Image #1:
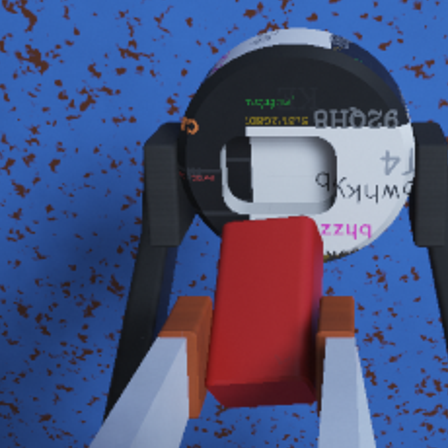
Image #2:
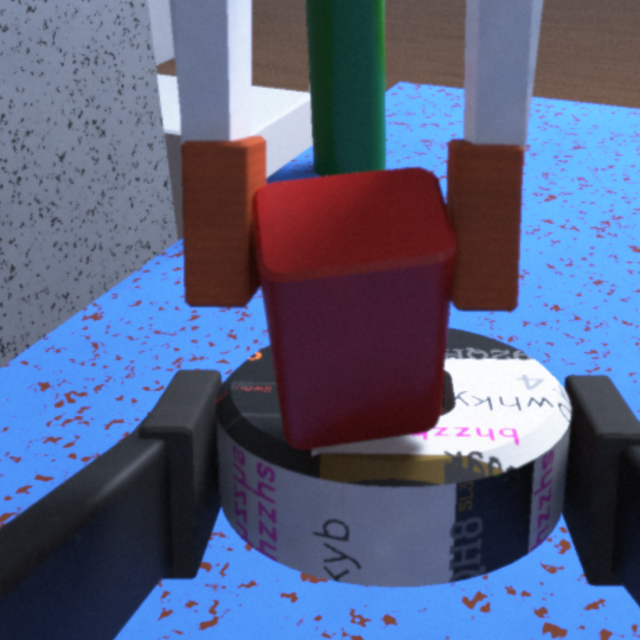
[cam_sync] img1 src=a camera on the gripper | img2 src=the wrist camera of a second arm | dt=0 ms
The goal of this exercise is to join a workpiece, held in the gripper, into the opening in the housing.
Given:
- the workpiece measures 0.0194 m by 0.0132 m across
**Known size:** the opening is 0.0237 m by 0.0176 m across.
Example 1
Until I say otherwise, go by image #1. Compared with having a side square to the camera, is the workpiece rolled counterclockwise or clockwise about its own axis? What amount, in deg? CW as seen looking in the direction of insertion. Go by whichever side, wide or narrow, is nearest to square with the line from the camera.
counterclockwise, 16°

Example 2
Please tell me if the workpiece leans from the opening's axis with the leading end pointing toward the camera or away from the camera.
toward

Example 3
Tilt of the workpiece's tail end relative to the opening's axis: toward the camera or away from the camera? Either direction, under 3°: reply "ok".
away

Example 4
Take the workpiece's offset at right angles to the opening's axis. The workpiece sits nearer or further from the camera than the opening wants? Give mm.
Further, 11.2 mm.

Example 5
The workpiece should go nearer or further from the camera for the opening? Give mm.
Nearer, 11.2 mm.

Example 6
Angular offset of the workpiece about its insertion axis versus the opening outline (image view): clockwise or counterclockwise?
counterclockwise

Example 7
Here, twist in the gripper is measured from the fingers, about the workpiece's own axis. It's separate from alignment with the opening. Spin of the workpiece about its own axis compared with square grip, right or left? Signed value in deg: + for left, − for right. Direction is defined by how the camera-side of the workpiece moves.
10

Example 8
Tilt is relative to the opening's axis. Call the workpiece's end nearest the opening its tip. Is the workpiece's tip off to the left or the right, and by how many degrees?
The left, 6°

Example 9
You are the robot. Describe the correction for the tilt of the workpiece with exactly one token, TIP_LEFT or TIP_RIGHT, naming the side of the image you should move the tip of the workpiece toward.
TIP_RIGHT
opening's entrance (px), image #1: [279, 176]
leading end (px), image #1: [273, 233]
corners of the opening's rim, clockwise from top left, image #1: [219, 136], [336, 136], [337, 214], [224, 214]
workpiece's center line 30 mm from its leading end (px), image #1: [263, 374]
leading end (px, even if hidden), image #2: [357, 397]
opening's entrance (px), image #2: [368, 388]
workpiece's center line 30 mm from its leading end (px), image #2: [352, 242]
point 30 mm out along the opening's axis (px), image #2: [369, 175]
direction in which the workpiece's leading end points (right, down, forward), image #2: [0.00, 0.63, 0.77]
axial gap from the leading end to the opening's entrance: 4.0 mm
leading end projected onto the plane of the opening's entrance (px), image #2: [357, 426]
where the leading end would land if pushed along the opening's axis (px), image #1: [275, 224]
